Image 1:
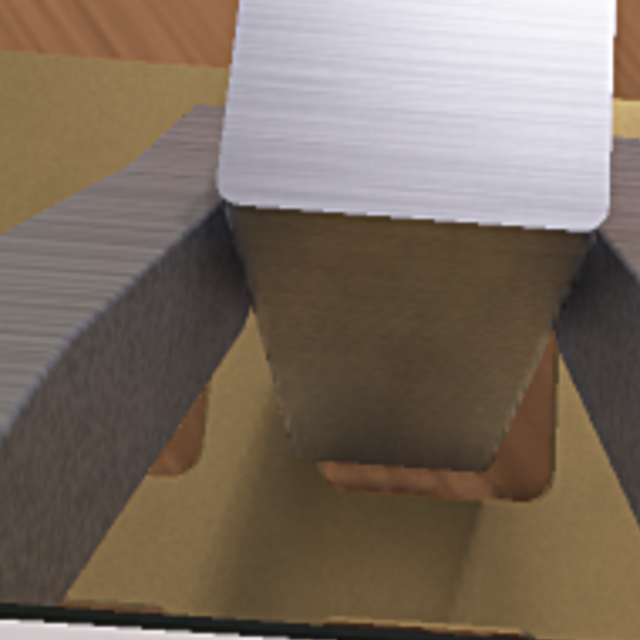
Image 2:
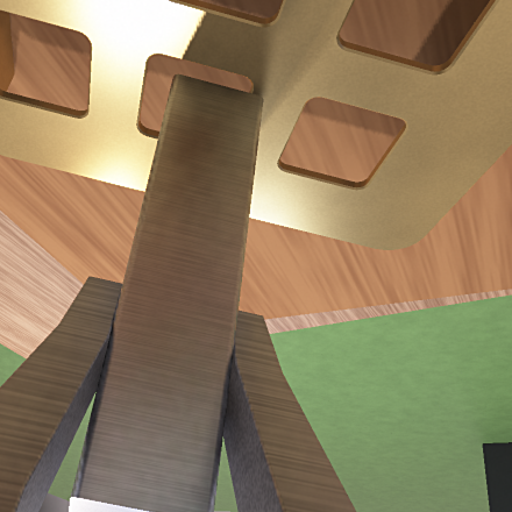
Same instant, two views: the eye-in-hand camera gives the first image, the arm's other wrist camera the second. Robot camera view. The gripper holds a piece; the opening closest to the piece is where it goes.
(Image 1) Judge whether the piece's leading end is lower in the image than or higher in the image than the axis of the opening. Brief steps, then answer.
Tip at [399, 364], opening at [442, 379]
Gap along the axis ≈ 1.8 mm
Pushed straight in, it lands at [399, 367]
Its miss has a component of 11.3 px toward the top of the picture
Scale that way ≈ 7.21 px/mm
Offset = 11.3 / 7.21 = 1.6 mm
Answer: higher
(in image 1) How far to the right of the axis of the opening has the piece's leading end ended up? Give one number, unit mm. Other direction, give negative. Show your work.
Tip at [399, 364], opening at [442, 379]
Gap along the axis ≈ 1.8 mm
Pushed straight in, it lands at [399, 367]
Its miss has a component of 43.2 px to the left
Scale that way ≈ 7.15 px/mm
Offset = 43.2 / 7.15 = 6.0 mm
Answer: -6.0
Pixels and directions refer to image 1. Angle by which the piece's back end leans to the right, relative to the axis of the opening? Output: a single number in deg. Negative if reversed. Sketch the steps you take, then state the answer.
Tip at [399, 364]
50 mm back along its center line: [406, 274]
If it were straight, that would be at [409, 278]
The difference has a component of 3.0 px to the left
At about 8.99 px/mm, that's 3.0 / 8.99 = 0.3 mm
Its back end leans asin(0.3 / 50) = 0° that way
Answer: 0
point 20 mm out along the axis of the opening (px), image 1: [449, 350]
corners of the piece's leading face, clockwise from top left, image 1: [310, 260], [503, 275], [492, 473], [290, 459]
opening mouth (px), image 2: [191, 108]
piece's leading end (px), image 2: [209, 120]
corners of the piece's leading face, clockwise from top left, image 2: [173, 72], [265, 96], [239, 161], [159, 140]
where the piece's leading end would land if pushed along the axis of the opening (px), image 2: [210, 116]
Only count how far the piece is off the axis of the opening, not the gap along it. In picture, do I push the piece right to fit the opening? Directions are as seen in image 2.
No
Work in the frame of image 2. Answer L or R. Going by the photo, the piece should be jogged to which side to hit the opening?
L
